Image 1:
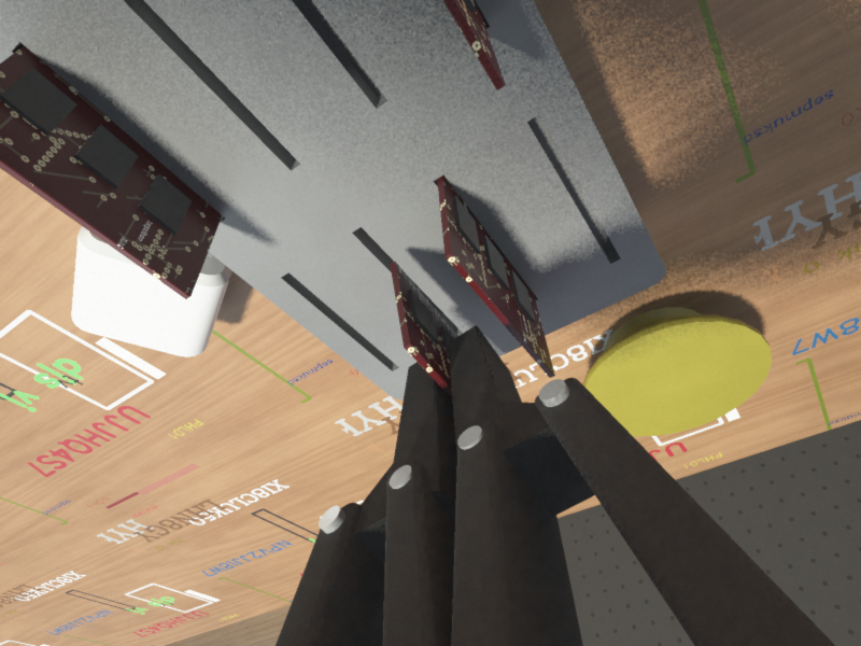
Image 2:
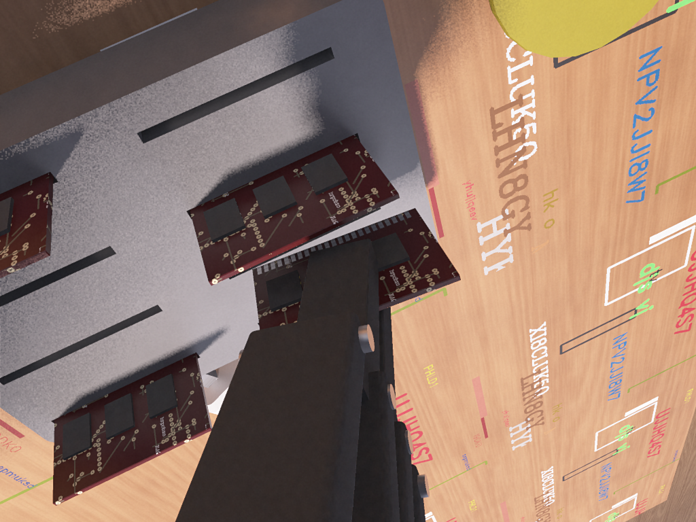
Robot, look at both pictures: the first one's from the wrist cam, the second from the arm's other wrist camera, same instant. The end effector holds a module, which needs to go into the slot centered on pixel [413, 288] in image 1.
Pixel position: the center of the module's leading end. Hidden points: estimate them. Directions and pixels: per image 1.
(445, 324)

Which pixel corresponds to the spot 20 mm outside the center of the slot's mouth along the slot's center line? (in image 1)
(415, 340)

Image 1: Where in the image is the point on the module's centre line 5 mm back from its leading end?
(448, 334)

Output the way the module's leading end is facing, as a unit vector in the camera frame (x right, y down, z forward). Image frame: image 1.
[-0.14, -0.57, 0.81]

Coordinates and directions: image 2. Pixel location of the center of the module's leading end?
(334, 240)

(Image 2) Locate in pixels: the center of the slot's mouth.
(304, 240)

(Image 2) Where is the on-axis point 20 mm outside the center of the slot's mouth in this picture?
(325, 283)

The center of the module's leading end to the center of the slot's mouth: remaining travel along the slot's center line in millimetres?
10.9 mm

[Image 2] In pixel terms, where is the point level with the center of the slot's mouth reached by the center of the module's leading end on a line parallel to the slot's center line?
(322, 218)

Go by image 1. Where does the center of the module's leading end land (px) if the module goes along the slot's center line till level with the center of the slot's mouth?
(442, 297)

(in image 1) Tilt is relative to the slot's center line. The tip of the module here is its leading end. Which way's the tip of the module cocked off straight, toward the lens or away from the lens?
Away

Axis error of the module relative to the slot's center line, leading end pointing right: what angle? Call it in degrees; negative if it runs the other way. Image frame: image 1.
-6

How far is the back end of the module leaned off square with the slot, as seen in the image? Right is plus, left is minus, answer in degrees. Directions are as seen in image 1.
6°

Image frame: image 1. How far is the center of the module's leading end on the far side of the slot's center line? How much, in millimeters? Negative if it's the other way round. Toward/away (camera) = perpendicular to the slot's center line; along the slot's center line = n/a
3.9

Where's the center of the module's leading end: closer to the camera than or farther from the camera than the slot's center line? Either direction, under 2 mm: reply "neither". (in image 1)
Farther

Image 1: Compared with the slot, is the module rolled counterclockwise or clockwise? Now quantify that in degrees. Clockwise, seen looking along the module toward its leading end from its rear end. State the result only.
1° clockwise

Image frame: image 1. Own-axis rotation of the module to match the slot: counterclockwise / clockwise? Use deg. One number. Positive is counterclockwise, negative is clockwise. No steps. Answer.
1

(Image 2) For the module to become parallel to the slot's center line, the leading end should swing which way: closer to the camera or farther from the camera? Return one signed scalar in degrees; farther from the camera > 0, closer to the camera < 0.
-11

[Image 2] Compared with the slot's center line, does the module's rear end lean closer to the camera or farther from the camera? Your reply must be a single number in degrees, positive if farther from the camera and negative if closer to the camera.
-11

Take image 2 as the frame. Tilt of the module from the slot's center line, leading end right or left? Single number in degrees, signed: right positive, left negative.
5

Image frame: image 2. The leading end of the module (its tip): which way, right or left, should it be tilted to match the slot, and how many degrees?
Left, 5°
